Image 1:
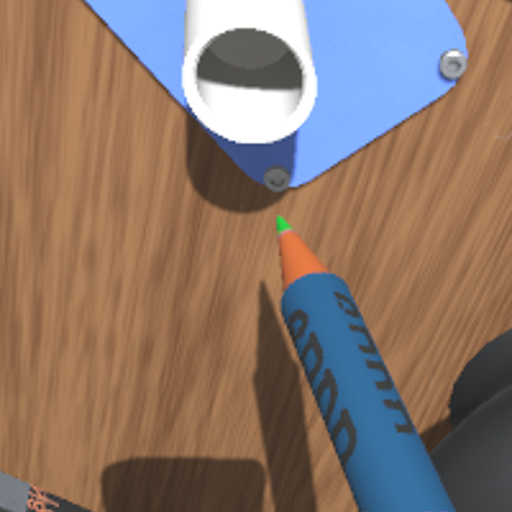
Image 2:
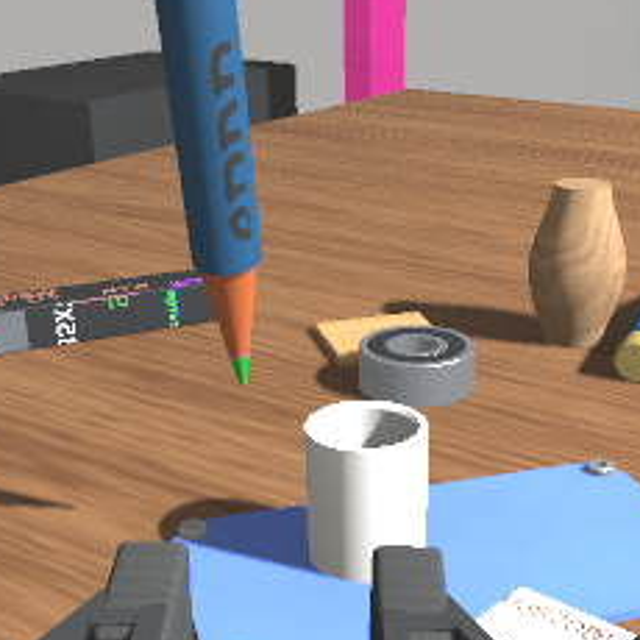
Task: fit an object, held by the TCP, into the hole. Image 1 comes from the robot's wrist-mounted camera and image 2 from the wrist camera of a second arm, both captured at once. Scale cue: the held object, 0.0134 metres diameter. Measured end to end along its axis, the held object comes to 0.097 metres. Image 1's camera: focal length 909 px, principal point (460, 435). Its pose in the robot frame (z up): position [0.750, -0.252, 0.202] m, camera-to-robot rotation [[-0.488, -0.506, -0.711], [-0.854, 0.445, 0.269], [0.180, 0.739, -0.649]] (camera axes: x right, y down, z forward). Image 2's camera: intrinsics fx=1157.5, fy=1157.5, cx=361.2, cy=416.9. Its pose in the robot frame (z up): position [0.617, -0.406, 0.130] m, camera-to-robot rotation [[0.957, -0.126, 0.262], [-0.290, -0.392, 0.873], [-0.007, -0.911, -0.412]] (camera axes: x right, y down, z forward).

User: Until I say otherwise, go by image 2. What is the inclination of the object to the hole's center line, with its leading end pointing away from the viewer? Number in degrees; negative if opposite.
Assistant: 11
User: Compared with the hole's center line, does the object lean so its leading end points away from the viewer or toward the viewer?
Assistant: Away
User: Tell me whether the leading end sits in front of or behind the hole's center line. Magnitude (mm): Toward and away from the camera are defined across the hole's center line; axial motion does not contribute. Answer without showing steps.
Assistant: Behind, 5.9 mm
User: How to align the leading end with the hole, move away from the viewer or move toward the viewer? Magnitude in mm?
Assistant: Toward, 5.9 mm
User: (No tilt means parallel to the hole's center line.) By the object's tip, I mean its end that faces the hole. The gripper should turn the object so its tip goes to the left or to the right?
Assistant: So the tip goes to the left.
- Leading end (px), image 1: (279, 218)
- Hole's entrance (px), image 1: (250, 84)
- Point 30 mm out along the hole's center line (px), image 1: (256, 171)
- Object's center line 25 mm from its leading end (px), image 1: (310, 290)
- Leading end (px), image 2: (242, 384)
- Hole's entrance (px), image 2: (366, 424)
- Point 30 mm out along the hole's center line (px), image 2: (365, 283)
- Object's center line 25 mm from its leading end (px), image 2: (229, 275)
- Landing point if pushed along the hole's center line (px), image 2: (244, 416)
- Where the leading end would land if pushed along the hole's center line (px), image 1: (277, 198)
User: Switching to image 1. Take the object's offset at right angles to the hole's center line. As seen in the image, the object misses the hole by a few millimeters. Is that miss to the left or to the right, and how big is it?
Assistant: To the right, 3.6 mm
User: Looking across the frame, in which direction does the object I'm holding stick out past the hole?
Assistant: To the right.
